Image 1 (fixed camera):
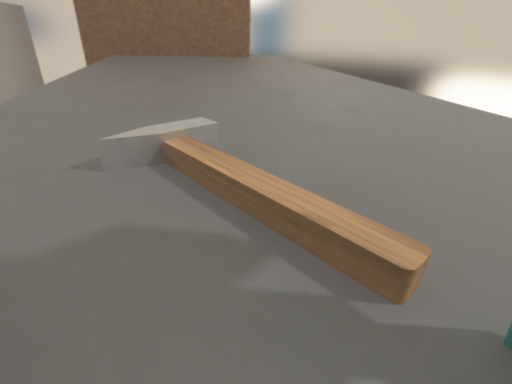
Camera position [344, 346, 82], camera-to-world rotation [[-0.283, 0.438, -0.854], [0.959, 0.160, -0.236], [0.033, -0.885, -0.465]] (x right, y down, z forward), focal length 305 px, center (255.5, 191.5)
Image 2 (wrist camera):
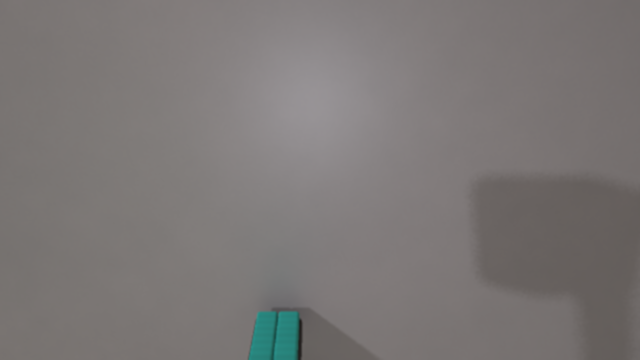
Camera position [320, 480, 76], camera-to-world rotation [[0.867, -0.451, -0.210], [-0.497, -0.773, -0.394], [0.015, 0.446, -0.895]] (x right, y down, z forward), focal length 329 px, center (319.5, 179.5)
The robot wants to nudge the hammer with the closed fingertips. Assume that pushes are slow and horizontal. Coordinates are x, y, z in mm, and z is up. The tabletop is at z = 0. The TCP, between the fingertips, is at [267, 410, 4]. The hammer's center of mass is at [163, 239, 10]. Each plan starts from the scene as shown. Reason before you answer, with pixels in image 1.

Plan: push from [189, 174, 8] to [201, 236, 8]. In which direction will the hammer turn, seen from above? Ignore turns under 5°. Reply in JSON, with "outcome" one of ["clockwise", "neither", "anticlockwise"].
Center of mass: [179, 145]
Path: [74, 148] to [142, 168]
Looking along the push, its line passes 38 mm right of the center of mass.
Pushing on the right turns it counterclockwise.
Answer: {"outcome": "anticlockwise"}

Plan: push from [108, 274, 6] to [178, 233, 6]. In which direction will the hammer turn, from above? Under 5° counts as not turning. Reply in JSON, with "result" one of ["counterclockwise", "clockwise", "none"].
Center of mass: [179, 145]
Path: [250, 135] to [161, 157]
Looking along the push, its line passes 2 mm left of the center of mass.
That leaves almost no lever to turn it.
Answer: {"result": "none"}

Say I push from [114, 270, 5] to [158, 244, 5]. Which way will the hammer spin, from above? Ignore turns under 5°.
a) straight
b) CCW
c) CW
Center of mass: [179, 145]
Path: [243, 138] to [189, 151]
Looking along the push, its line passes 1 mm left of the center of mass.
That leaves almost no lever to turn it.
Answer: a
